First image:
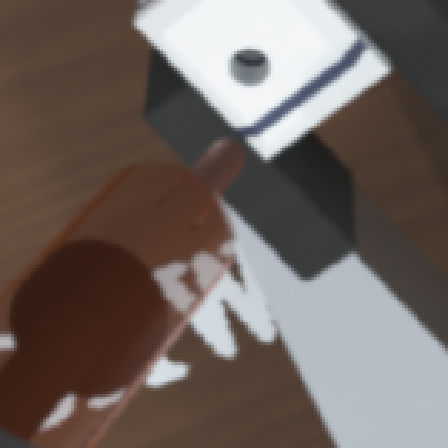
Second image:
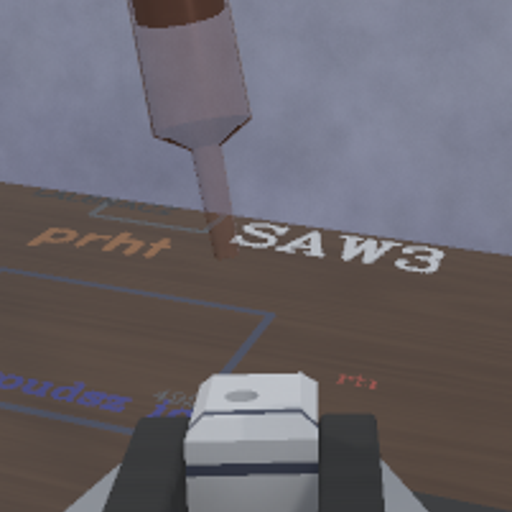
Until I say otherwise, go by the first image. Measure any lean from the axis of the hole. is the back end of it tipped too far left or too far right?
left
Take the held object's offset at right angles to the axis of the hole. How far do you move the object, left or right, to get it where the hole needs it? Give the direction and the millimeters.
1 mm right
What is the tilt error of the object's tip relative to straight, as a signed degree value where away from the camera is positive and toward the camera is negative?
+2°
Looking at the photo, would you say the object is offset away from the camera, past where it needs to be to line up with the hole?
Yes
